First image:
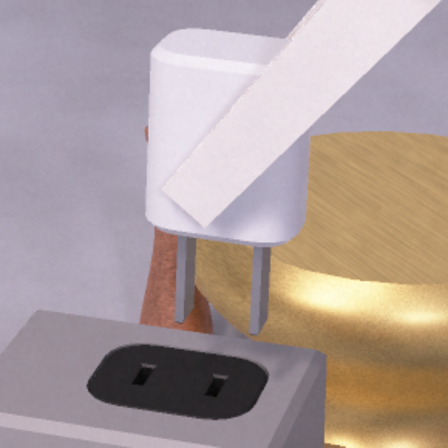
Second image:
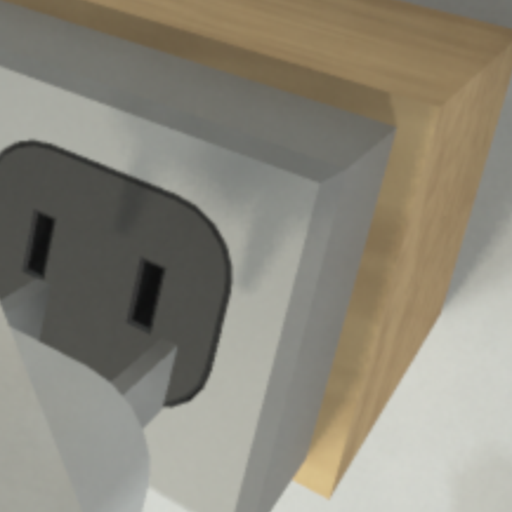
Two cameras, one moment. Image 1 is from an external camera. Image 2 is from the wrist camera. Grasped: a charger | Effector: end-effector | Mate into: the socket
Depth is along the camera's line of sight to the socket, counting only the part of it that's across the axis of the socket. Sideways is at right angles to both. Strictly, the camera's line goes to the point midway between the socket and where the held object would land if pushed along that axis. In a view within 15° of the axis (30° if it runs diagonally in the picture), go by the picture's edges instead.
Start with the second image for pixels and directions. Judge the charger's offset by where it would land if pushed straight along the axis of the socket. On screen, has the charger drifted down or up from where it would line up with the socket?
Down
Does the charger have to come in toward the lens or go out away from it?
out
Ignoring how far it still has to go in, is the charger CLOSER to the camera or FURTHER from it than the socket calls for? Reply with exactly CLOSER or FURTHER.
CLOSER
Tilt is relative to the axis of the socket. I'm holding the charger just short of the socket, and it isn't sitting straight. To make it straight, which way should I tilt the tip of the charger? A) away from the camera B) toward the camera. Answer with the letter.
B
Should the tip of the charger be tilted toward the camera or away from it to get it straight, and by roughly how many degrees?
Toward the camera, 2°
